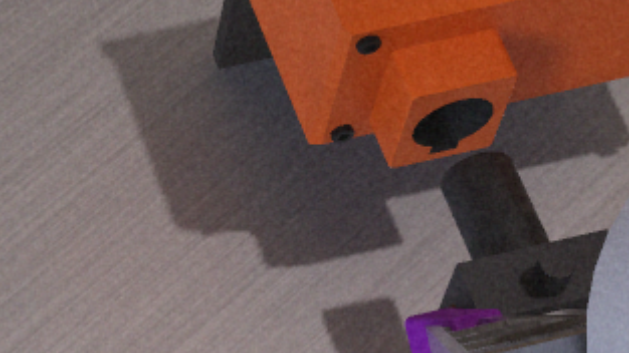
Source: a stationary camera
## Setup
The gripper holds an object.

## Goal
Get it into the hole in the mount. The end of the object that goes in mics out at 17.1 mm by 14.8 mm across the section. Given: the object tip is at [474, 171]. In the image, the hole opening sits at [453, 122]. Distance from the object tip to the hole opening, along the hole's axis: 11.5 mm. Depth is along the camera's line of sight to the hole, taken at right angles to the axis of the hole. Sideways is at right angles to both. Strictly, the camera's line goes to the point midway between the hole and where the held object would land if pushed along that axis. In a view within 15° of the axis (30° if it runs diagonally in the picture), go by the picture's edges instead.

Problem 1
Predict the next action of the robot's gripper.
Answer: It's lined up and straight, so push it straight in.
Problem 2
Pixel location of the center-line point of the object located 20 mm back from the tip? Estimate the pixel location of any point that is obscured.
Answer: [514, 258]
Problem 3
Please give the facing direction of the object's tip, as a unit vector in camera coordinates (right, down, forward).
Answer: [-0.25, -0.80, 0.54]
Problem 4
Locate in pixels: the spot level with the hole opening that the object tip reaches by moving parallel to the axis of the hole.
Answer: [453, 122]
